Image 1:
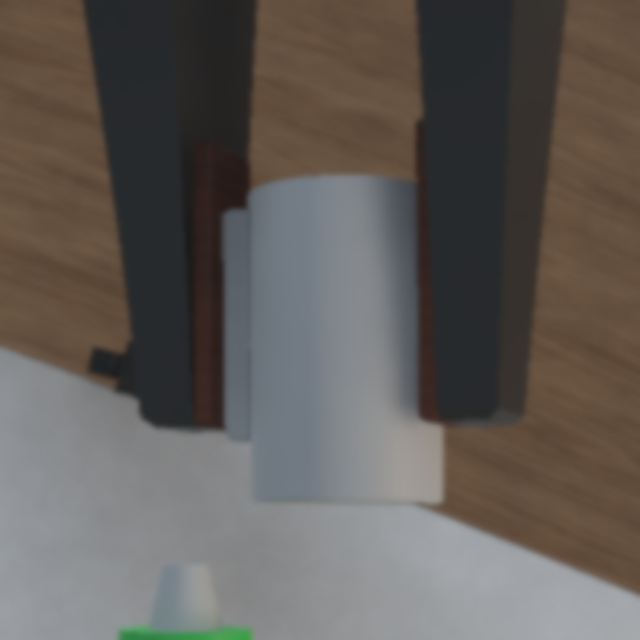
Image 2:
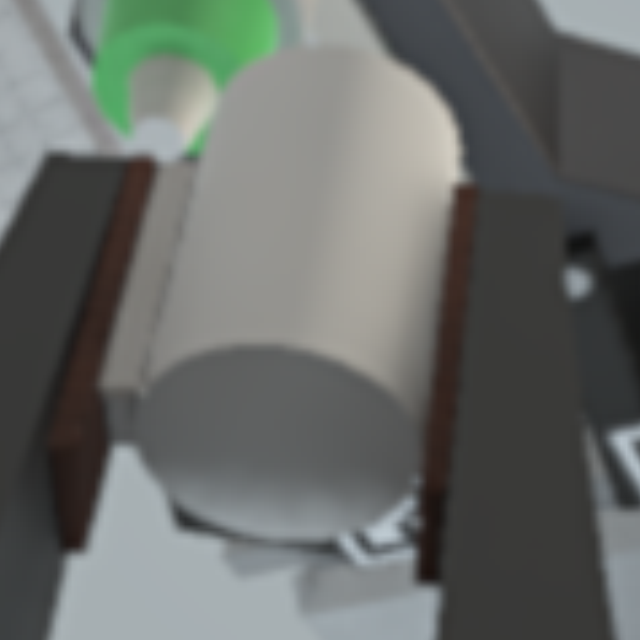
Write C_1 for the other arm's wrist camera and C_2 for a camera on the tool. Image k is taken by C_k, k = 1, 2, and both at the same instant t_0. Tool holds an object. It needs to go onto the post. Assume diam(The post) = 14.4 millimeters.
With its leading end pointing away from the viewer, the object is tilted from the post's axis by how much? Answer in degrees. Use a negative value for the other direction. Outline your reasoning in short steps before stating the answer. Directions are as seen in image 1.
Leading end at (346, 502)
30 mm back along its center line: (343, 197)
If it were straight, that would be at (345, 198)
The difference has a component of 0.1 px toward the viewer
At about 2.19 px/mm, that's 0.1 / 2.19 = 0.0 mm
Its tail end leans asin(0.0 / 30) = 0° that way
Answer: 0

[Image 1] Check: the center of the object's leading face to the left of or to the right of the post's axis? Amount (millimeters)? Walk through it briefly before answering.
Leading end at (346, 502), post at (185, 564)
Gap along the axis ≈ 6.0 mm
Pushed straight on, it lands at (346, 565)
Its miss has a component of 161.8 px to the right
Scale that way ≈ 10.39 px/mm
Offset = 161.8 / 10.39 = 15.6 mm
Answer: Right, 15.6 mm

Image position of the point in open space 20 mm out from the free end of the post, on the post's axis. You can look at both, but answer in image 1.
(185, 358)

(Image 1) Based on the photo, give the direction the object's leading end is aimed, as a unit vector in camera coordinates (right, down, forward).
[0.01, 1.00, 0.09]

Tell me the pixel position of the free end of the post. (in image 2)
(159, 140)

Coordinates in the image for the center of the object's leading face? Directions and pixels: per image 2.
(334, 143)

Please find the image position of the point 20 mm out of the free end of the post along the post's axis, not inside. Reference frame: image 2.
(110, 318)

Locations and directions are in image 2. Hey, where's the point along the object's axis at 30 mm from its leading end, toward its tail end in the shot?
(277, 444)

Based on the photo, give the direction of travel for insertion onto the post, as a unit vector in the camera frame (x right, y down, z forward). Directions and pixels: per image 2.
[0.08, -0.70, 0.71]

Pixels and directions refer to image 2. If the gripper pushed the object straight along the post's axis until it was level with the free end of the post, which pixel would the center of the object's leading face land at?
(343, 93)
